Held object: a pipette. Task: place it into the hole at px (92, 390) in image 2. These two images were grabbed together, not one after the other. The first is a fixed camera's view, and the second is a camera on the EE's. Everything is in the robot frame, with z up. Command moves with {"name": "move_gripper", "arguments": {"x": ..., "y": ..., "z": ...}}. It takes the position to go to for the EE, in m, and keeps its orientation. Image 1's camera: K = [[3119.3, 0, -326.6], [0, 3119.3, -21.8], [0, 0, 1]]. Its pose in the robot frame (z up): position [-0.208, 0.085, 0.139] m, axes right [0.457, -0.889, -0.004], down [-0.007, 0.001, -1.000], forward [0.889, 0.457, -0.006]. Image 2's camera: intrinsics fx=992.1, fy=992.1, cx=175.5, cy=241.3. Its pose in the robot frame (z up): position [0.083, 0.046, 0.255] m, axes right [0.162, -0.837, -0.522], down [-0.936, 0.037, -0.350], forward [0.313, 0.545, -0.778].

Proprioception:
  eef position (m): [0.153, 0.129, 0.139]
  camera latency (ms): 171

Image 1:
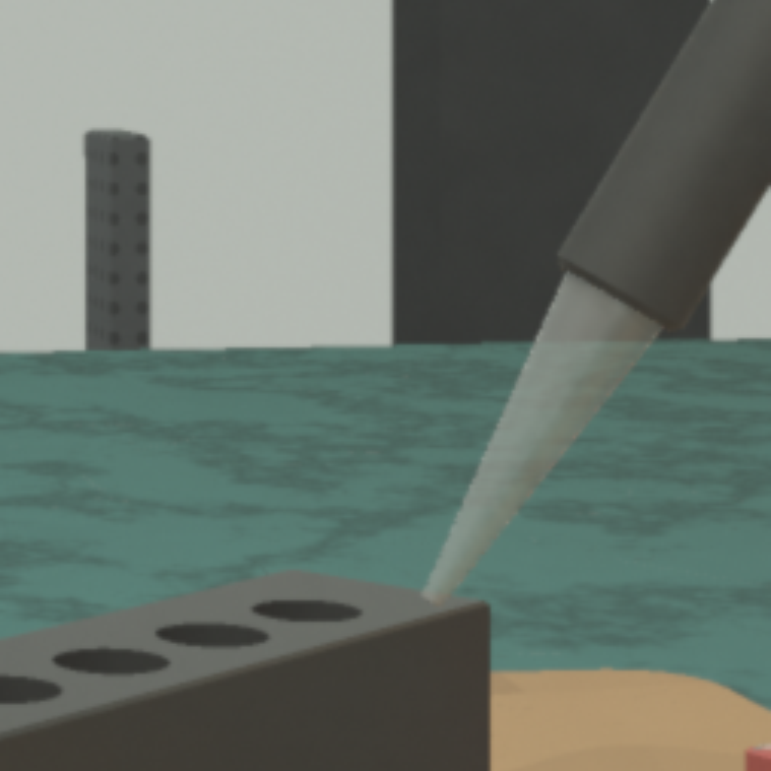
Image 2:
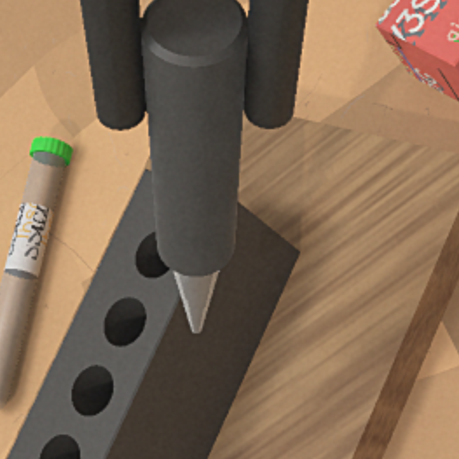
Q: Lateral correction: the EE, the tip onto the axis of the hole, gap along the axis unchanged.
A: {"name": "move_gripper", "arguments": {"x": 0.139, "y": 0.161, "z": 0.139}}
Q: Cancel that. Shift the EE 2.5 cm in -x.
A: {"name": "move_gripper", "arguments": {"x": 0.128, "y": 0.129, "z": 0.139}}
